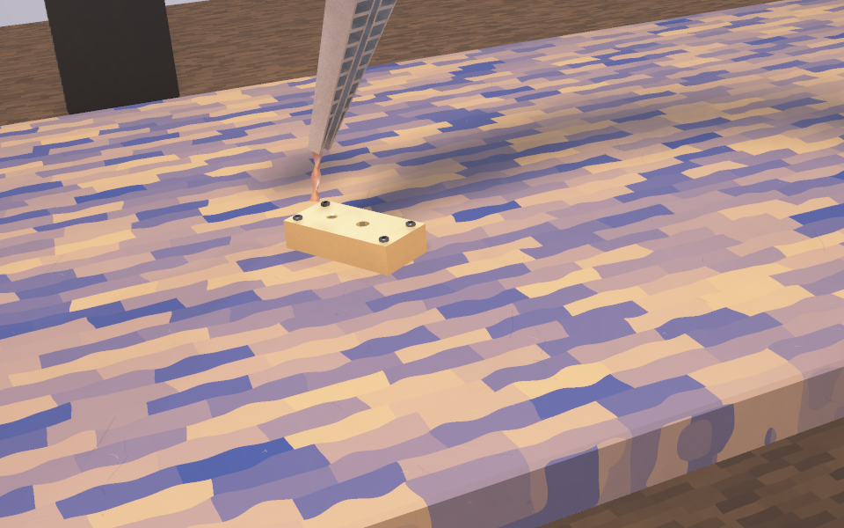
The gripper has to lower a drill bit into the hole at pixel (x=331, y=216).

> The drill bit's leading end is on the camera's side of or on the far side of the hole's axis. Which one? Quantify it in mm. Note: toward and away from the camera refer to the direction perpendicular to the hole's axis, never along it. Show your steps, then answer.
Bottom at (314, 201), hole at (331, 216)
Gap along the axis ≈ 7.9 mm
Pushed straight in, it lands at (316, 214)
Its miss has a component of 3.1 px away from the camera
Scale that way ≈ 0.69 px/mm
Offset = 3.1 / 0.69 = 4.5 mm
Answer: 4.5 mm to the far side
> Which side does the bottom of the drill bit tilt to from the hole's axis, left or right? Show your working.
Bottom at (314, 201)
20 mm back along its center line: (316, 164)
If it were straight, that would be at (310, 166)
The difference has a component of 6.1 px right
At about 1.89 px/mm, that's 6.1 / 1.89 = 3.2 mm
Its back end leans asin(3.2 / 20) = 9° that way, so its bottom points left
Answer: Left
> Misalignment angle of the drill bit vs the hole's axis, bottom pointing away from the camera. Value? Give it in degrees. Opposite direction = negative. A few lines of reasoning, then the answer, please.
If it were straight, the drill bit would be seen about 69° from end-on
It's seen about 79° from end-on
Its back end leans 79 - 69 = 10° away from the camera, so its bottom points towards the camera
Answer: -10
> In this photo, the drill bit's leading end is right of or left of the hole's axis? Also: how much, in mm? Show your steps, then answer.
Bottom at (314, 201), hole at (331, 216)
Gap along the axis ≈ 7.9 mm
Pushed straight in, it lands at (316, 214)
Its miss has a component of 15.6 px left
Scale that way ≈ 1.86 px/mm
Offset = 15.6 / 1.86 = 8.4 mm
Answer: 8.4 mm left
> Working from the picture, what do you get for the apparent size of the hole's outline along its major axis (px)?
10
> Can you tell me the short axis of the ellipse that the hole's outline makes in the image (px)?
4
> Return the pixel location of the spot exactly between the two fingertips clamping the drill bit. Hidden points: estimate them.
(319, 148)
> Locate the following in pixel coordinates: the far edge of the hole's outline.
(331, 214)
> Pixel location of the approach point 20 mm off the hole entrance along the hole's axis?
(328, 181)
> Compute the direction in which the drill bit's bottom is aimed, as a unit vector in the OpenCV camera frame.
[-0.09, 0.97, 0.24]
